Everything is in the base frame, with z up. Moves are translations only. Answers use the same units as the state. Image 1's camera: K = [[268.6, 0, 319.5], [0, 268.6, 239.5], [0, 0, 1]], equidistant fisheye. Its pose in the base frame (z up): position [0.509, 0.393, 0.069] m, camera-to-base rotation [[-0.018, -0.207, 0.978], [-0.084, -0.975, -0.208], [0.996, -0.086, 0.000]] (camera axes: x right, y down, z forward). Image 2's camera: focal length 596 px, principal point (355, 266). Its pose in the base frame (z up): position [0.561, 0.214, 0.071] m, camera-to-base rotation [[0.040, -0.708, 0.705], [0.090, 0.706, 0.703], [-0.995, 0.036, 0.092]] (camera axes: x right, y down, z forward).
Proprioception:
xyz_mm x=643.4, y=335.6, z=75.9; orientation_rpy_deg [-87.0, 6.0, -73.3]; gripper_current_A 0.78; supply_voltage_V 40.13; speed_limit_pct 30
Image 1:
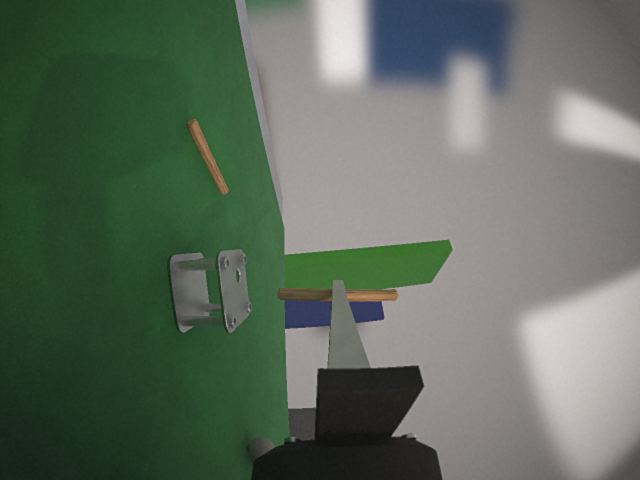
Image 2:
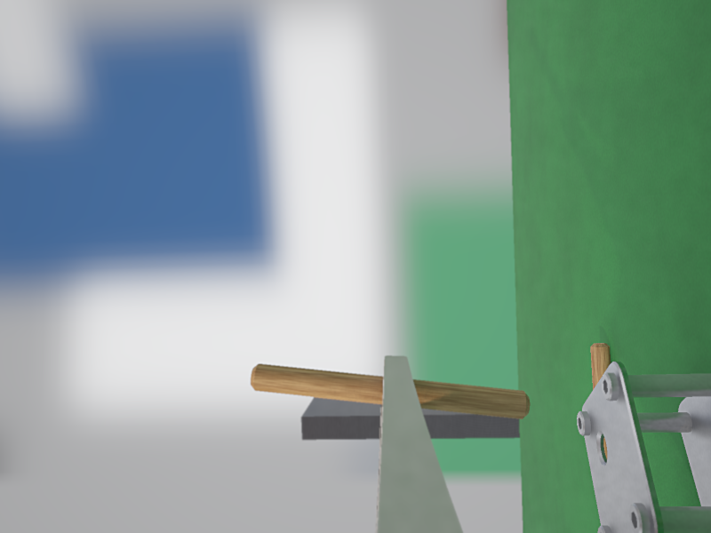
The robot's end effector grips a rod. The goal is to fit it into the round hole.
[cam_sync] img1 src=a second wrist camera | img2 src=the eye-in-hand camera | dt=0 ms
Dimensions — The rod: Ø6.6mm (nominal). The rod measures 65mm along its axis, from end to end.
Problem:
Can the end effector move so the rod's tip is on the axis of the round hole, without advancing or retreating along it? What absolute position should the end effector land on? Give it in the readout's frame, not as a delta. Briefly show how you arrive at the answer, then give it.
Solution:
Now at x=643.4, y=335.6, z=75.9
Move by x=-4.3, y=12.6, z=0.0
x: 643.4 - 4.3 = 639.1
y: 335.6 + 12.6 = 348.2
z: 75.9 + 0.0 = 75.9
Answer: x=639.1, y=348.2, z=75.9
